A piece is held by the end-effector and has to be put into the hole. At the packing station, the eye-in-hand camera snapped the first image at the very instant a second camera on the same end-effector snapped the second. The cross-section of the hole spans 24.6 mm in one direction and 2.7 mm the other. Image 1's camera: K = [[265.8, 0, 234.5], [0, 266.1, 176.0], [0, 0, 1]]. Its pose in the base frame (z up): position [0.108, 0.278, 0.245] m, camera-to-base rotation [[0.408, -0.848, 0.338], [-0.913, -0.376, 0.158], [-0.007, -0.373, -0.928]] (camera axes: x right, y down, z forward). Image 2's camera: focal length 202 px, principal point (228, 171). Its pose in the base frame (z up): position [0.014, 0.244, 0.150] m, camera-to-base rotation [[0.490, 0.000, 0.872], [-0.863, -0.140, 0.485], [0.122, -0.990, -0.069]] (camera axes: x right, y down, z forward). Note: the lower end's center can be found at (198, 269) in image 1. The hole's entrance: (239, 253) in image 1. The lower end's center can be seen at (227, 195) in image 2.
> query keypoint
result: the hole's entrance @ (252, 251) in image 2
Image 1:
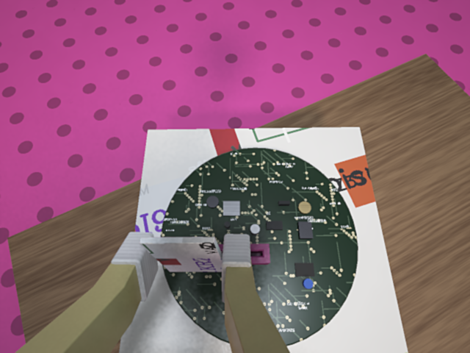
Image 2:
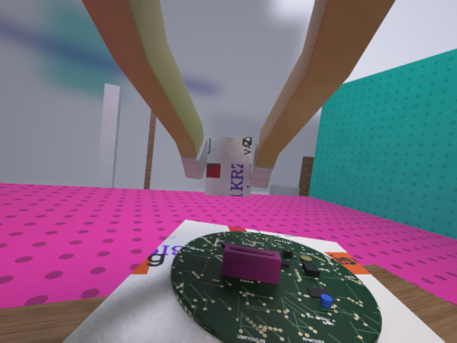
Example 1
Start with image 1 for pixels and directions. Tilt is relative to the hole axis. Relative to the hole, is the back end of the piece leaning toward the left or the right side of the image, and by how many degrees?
Toward the left side, 6 degrees
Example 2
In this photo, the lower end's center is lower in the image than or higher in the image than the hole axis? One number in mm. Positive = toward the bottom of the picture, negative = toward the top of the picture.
+9
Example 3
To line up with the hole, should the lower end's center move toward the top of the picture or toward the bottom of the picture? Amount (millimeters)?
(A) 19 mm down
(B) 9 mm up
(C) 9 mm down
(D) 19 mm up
B
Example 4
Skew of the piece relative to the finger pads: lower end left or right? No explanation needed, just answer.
right
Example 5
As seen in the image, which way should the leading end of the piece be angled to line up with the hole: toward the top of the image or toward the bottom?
top
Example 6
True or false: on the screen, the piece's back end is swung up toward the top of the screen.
True
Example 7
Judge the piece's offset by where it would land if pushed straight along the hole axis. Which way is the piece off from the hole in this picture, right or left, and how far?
Left, 17 mm
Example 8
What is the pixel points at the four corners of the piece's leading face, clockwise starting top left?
(170, 266), (227, 266), (227, 272), (169, 271)
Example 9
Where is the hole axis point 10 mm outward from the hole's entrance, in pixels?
(240, 251)
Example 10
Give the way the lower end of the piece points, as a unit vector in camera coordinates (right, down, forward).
[0.11, 0.57, 0.82]
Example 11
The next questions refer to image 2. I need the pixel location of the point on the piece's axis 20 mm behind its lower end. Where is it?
(229, 158)
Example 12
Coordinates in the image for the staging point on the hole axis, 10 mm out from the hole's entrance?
(254, 234)
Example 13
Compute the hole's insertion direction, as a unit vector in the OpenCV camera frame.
[-0.12, 0.99, 0.07]
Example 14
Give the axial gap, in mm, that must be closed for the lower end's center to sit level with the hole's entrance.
32 mm
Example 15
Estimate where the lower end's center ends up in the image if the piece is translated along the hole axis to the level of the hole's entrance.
(220, 254)
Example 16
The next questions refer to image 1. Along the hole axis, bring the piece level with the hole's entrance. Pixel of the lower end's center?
(206, 272)
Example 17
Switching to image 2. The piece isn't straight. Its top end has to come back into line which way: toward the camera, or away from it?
toward
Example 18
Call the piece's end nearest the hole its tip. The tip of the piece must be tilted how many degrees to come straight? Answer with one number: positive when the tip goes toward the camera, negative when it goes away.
-13°
